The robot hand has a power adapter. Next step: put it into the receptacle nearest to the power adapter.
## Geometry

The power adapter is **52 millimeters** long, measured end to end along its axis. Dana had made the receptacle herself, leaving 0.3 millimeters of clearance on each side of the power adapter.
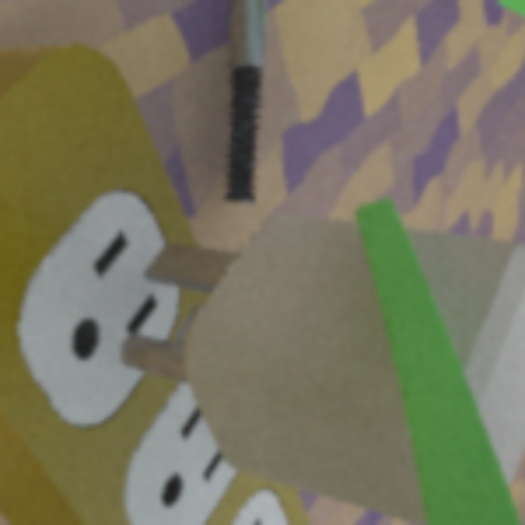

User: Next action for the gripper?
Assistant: It's lined up and straight, so guide it straight in.
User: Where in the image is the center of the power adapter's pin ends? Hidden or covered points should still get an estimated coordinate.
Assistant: [151, 319]
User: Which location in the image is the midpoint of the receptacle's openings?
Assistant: [108, 310]
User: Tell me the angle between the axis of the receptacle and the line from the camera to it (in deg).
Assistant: 50
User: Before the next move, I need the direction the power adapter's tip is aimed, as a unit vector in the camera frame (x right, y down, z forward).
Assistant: [-0.71, -0.14, 0.68]
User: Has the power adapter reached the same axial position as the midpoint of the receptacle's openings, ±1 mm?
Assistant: no
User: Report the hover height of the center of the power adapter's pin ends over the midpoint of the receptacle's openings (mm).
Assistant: 8
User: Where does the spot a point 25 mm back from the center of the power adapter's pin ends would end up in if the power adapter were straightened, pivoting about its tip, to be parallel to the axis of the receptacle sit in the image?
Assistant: [309, 352]
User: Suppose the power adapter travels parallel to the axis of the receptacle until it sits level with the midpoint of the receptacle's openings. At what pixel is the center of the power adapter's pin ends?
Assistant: [108, 310]
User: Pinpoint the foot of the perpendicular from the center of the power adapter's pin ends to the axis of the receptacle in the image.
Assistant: [151, 319]
